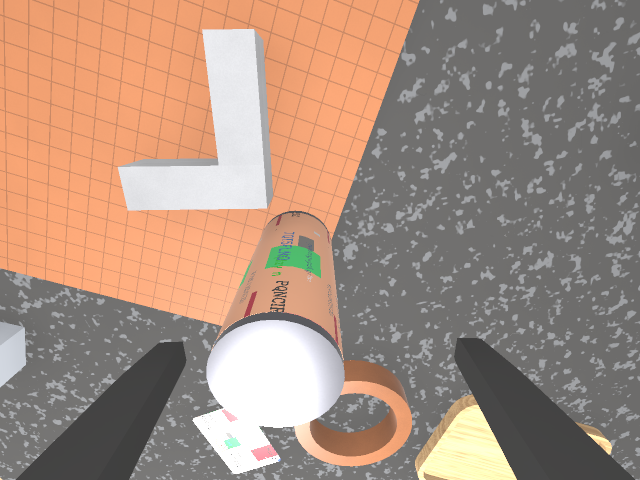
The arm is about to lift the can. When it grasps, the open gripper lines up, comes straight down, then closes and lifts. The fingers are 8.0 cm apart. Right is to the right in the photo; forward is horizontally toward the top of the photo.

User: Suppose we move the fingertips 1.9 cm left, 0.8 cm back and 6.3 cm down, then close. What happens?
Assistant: It slips out as the fingers close.

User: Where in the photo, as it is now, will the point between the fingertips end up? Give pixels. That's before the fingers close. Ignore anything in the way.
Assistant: (279, 274)

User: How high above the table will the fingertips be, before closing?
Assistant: 9.1 cm

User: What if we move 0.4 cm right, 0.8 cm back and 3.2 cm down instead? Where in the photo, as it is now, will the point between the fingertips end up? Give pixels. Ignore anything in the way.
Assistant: (330, 310)

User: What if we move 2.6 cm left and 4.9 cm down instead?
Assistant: (258, 273)

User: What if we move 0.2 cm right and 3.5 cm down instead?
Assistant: (325, 288)

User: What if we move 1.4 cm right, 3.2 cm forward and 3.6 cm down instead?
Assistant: (357, 211)

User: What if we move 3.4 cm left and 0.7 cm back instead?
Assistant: (208, 369)

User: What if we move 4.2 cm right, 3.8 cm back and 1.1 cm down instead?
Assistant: (434, 411)

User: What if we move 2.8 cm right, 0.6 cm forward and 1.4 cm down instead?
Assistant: (405, 306)
